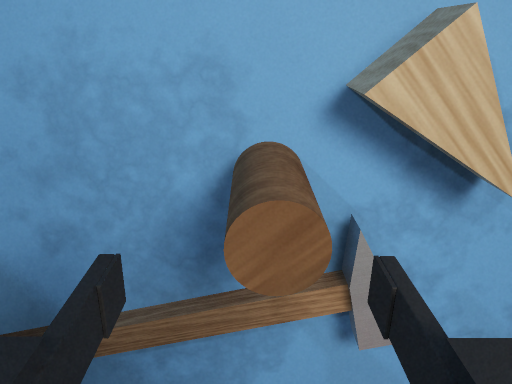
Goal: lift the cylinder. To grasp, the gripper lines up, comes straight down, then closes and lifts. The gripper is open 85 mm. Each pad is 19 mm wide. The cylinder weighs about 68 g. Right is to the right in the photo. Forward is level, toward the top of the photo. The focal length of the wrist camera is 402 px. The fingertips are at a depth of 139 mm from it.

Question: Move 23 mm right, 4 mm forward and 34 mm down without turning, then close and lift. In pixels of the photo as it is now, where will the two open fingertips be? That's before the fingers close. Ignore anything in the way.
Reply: (200, 223) and (401, 225)

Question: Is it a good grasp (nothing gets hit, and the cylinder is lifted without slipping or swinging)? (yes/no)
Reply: yes

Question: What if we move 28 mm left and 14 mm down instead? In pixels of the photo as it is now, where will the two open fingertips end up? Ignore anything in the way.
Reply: (60, 257) and (287, 258)

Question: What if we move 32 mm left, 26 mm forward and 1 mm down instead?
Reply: (14, 205) and (278, 208)

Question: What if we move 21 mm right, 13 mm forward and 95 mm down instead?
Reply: (209, 161) and (362, 163)
